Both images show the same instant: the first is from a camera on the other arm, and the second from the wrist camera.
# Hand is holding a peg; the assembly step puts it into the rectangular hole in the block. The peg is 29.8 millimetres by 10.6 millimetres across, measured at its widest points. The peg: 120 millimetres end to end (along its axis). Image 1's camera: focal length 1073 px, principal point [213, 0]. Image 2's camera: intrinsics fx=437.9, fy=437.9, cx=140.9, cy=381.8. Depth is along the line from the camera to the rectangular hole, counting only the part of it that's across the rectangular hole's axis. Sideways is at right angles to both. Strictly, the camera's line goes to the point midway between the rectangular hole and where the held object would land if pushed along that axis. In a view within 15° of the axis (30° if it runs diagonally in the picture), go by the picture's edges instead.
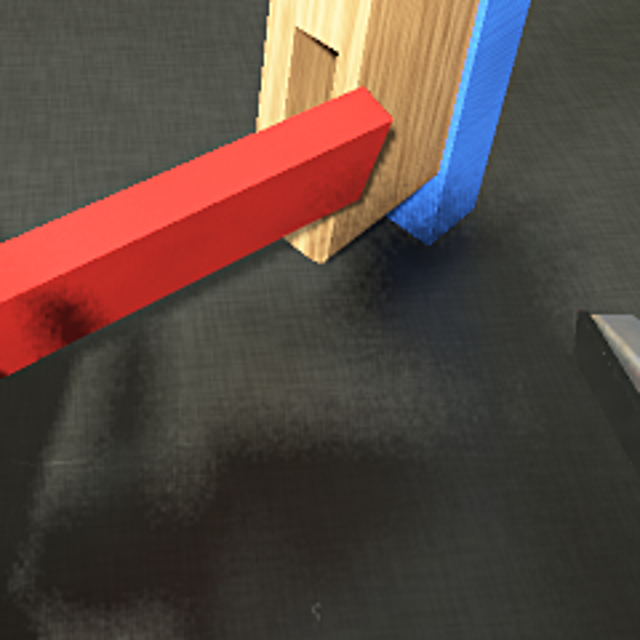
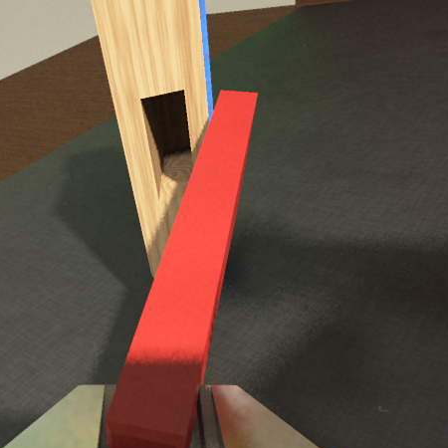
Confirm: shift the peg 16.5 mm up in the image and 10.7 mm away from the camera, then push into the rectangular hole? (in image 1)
Not yet. Tilt the peg's back end 7.5 degrees down in the image and 6.9 degrees towards the camera, pivoting on its leading end. Roll it 11.7 degrees counterclockwise, as seen from its back end. Then make that move, and guide it straight in.
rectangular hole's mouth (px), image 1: [308, 93]
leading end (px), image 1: [364, 142]
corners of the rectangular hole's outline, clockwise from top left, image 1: [294, 25], [338, 52], [322, 158], [282, 130]
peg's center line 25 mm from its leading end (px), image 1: [276, 183]
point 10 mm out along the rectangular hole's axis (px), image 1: [280, 111]
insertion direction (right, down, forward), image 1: [0.72, -0.36, 0.60]
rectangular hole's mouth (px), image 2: [170, 150]
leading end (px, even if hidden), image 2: [231, 144]
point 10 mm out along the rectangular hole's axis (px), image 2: [169, 163]
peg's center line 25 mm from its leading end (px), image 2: [221, 182]
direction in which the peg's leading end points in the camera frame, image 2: [0.24, -0.76, 0.60]
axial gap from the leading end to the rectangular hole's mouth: 2.9 mm
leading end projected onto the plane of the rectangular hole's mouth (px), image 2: [231, 140]
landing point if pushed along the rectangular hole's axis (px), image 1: [372, 136]
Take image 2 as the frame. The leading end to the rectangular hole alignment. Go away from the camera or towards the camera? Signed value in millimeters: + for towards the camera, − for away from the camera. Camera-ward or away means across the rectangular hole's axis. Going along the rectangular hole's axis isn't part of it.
-0.6
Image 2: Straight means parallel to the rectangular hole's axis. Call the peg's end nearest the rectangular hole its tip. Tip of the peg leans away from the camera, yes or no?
No
